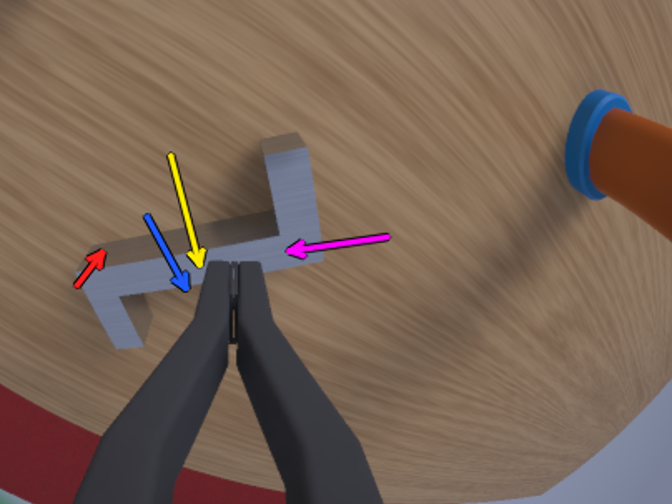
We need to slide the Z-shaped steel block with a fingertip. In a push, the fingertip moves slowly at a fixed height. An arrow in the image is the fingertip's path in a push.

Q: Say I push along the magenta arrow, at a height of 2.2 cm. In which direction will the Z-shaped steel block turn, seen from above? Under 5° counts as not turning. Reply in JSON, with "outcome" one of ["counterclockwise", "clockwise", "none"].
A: {"outcome": "none"}
